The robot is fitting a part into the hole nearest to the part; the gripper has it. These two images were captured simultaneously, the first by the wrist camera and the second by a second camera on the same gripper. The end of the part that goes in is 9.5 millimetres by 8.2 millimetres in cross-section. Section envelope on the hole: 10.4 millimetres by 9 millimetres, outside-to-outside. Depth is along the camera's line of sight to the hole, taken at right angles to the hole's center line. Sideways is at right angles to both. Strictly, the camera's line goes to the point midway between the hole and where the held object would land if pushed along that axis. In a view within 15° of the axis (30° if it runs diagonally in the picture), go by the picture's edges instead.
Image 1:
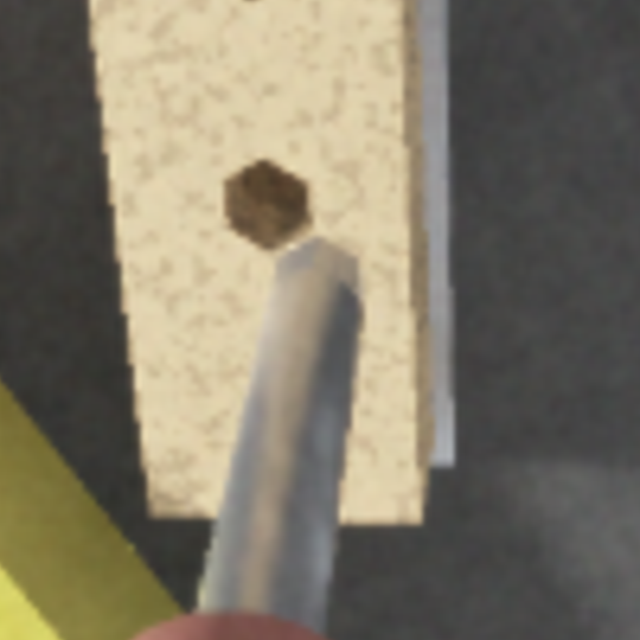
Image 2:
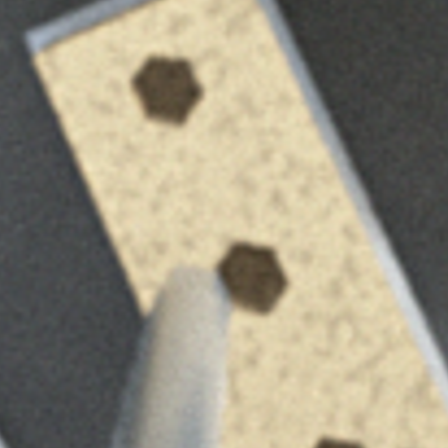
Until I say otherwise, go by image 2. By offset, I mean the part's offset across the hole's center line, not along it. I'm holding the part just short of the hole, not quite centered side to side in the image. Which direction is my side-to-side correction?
Rightward.
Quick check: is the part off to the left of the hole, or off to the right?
It's off to the left.
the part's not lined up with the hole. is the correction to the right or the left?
to the right
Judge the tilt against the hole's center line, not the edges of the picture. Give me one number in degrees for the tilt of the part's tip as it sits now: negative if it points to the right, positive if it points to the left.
-3.1°
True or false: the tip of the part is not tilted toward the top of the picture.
False
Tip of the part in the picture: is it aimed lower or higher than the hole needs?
higher
